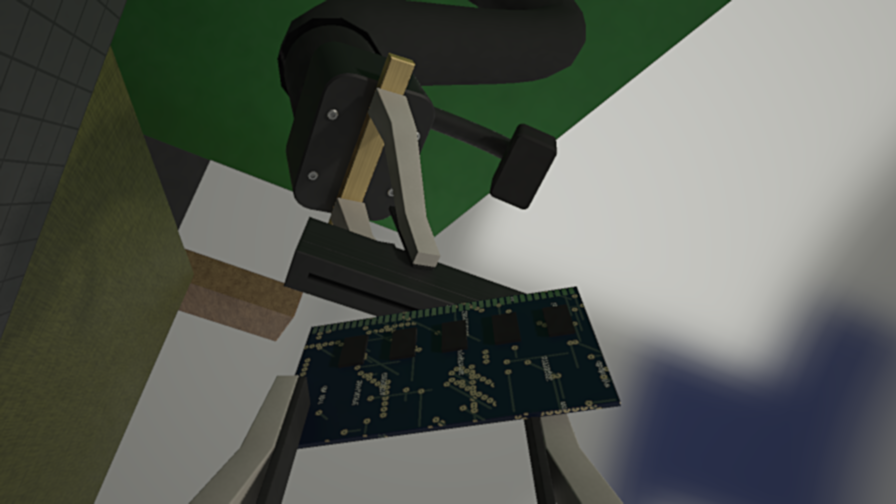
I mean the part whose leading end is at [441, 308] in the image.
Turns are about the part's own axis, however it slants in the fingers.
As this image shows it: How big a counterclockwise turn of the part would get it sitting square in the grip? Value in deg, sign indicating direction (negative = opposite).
-10
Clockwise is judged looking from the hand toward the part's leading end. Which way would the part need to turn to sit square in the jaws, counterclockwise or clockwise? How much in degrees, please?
clockwise, 10 deg
